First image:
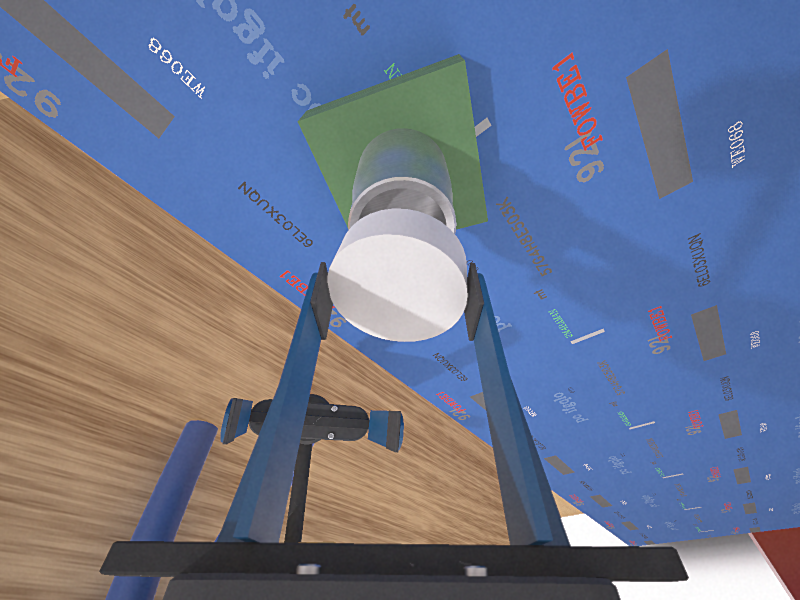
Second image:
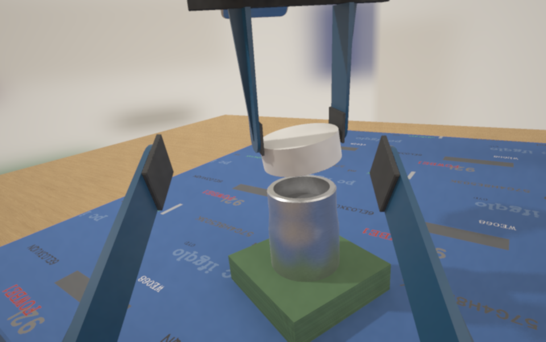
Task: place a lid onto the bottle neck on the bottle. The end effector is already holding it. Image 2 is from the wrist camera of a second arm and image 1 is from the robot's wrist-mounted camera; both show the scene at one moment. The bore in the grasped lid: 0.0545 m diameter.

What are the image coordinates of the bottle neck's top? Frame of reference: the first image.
[402, 231]
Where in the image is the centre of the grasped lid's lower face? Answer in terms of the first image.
[402, 266]
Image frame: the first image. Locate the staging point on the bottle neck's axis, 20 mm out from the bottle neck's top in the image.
[401, 254]
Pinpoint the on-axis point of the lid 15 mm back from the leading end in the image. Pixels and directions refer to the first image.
[397, 288]
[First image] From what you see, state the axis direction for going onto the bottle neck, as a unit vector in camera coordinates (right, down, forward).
[0.01, -0.68, 0.73]
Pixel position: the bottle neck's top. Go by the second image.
[301, 186]
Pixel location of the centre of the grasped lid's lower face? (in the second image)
[302, 160]
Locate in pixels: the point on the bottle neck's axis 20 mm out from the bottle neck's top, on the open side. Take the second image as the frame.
[300, 162]
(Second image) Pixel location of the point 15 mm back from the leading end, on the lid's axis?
[298, 141]
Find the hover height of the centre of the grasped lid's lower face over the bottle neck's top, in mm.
22.5 mm
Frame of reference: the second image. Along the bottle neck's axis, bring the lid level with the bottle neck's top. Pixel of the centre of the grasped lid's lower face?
[303, 188]
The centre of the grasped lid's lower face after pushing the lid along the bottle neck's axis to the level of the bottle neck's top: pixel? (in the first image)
[402, 239]
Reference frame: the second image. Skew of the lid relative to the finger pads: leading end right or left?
Right
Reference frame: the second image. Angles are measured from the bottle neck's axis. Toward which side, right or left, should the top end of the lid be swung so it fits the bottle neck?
right
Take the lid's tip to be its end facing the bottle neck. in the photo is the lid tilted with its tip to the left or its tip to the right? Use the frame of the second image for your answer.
right
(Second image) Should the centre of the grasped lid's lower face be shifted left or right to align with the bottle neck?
Left
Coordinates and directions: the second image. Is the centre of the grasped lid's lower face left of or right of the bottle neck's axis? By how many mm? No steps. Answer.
Right, 1.8 mm
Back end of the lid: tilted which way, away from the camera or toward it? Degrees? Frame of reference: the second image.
Toward the camera, 2°
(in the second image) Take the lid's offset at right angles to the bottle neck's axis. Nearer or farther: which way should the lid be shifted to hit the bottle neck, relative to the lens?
Farther
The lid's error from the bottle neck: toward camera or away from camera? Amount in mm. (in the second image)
Toward camera, 4.6 mm.
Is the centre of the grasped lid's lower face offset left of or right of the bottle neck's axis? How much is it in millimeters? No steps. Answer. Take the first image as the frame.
Right, 0.1 mm
